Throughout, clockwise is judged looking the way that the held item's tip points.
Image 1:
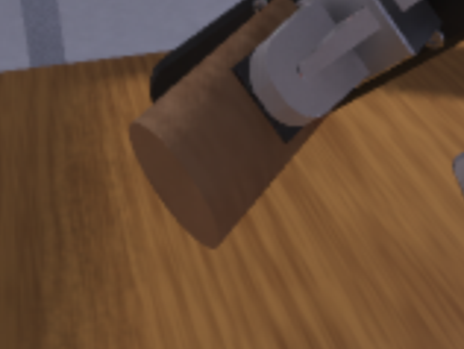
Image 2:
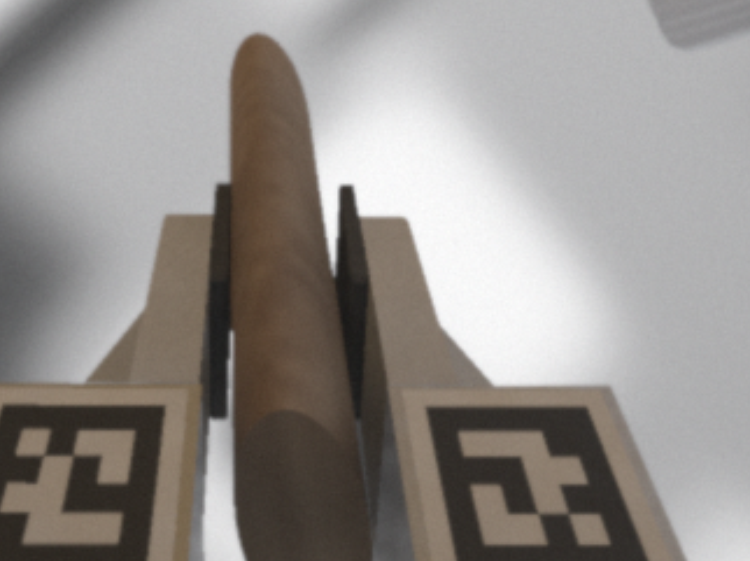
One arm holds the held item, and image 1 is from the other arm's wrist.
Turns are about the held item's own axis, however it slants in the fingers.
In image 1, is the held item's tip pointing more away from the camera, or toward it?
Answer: Toward

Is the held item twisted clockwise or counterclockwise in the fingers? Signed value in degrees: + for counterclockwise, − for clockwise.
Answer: 9
